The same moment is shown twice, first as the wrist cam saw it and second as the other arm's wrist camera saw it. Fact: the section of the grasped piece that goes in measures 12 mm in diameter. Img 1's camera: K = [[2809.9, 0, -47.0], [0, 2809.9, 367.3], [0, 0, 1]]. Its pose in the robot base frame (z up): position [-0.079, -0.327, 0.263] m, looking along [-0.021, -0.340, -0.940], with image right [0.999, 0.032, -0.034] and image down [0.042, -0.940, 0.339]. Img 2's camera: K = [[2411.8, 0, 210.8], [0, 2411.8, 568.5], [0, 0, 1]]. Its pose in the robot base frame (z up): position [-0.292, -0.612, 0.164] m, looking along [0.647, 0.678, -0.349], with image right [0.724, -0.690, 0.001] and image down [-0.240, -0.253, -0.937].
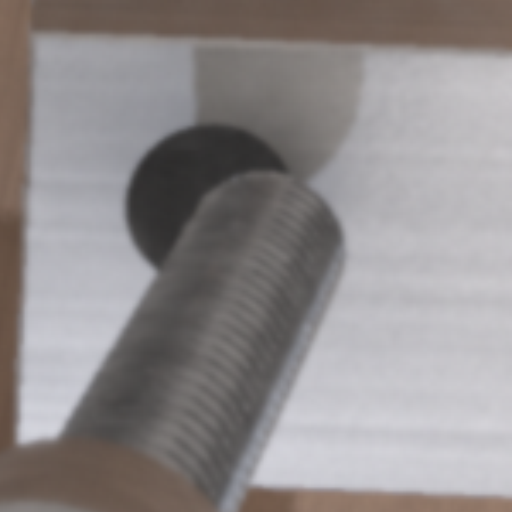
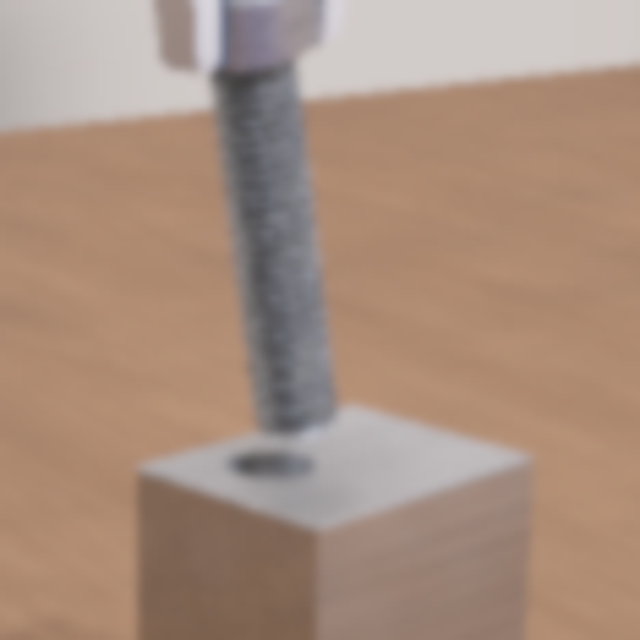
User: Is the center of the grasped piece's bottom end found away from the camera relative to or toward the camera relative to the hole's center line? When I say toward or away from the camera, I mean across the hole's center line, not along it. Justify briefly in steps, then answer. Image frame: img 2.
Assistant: Img 2: leading end at (297,420), hole at (271,464)
Img 1: leading end at (267,245), hole at (210,206)
Let g be the gap along the axis, d the offset away from img 2's camera, and s the offset to the right in img 2
s ≈ 3.5 mm
In img 2 it looks 6.2 mm out along the axis: 0.95 g + 0.31 d = 6.2
In img 1 it looks 3.6 mm across the axis (right is positive): 0.86 d + 0.52 s = 3.6
Solving: g = 5.9 mm, d = 2.1 mm
Answer: away
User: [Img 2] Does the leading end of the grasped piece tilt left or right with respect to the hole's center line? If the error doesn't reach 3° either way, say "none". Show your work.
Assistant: Leading end at (297,420)
50 mm back along its center line: (254,82)
If it were straight, that would be at (302,57)
The difference has a component of 47.2 px left
At about 7.7 px/mm, that's 47.2 / 7.7 = 6.1 mm
Its rear end leans asin(6.1 / 50) = 7° that way, so its leading end points right
Answer: right
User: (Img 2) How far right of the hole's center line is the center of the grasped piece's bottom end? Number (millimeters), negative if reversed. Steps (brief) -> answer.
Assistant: Leading end at (297,420), hole at (271,464)
Gap along the axis ≈ 5.9 mm
Pushed straight in, it lands at (296,460)
Its miss has a component of 25.2 px right
Scale that way ≈ 7.16 px/mm
Offset = 25.2 / 7.16 = 3.5 mm
Answer: 3.5
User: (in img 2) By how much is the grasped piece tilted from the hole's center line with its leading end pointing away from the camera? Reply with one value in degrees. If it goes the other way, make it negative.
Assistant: 13
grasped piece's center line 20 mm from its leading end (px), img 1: (213,349)
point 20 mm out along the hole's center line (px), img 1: (225,290)
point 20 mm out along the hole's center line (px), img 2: (272,325)
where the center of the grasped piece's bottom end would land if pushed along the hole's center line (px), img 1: (262,222)
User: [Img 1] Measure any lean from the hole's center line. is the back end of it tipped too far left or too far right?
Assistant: left
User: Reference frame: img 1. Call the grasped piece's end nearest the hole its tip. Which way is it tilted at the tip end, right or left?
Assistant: right
